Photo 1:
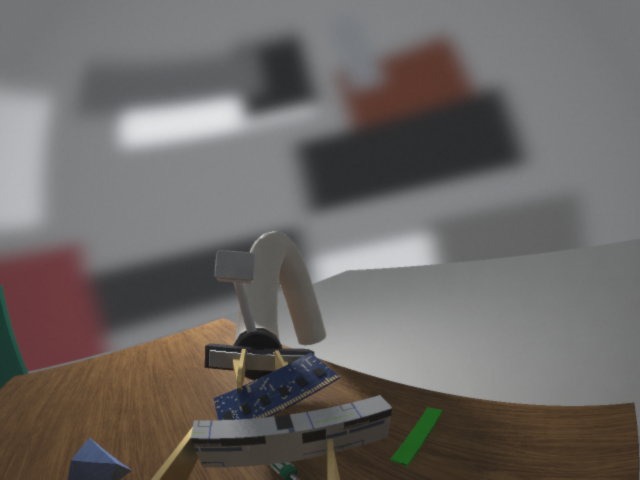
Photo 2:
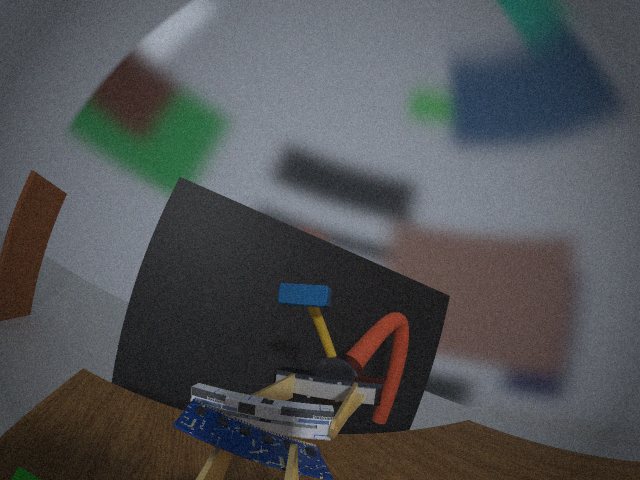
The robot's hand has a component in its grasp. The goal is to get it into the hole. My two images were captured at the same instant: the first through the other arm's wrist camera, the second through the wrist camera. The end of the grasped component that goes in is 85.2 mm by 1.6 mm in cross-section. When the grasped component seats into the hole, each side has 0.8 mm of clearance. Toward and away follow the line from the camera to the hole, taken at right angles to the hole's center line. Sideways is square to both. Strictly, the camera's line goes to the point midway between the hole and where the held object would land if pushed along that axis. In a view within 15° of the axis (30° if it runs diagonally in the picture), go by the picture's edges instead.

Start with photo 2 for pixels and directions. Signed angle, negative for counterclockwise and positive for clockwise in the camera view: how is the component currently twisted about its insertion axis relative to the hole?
17°

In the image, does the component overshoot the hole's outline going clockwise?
Yes.

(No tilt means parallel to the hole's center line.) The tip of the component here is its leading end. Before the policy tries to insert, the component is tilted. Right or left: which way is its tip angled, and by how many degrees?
Left, 11 degrees

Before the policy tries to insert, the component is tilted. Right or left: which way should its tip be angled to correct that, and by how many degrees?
Right, 11 degrees

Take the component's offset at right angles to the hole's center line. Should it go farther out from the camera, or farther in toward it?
Farther out from the camera, 2.6 mm.

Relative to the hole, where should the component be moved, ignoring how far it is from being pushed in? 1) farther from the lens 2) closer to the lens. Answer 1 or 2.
1

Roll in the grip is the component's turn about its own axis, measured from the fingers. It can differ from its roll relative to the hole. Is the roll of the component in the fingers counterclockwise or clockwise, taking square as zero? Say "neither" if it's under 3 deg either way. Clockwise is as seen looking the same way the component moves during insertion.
clockwise
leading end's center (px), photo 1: (283, 409)
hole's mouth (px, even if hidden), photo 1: (294, 427)
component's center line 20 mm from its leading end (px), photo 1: (273, 393)
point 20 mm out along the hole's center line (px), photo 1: (288, 407)
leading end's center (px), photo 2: (255, 426)
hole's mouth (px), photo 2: (255, 418)
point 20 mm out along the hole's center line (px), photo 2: (249, 428)
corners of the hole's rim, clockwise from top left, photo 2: (199, 403), (316, 424), (316, 428), (199, 406)
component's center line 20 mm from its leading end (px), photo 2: (255, 440)
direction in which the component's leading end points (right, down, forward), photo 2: [-0.23, 0.29, 0.93]
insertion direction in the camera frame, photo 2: [-0.04, 0.33, 0.94]
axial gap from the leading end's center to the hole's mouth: 17.6 mm
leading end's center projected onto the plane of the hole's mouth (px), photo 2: (260, 417)
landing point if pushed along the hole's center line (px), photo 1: (288, 427)
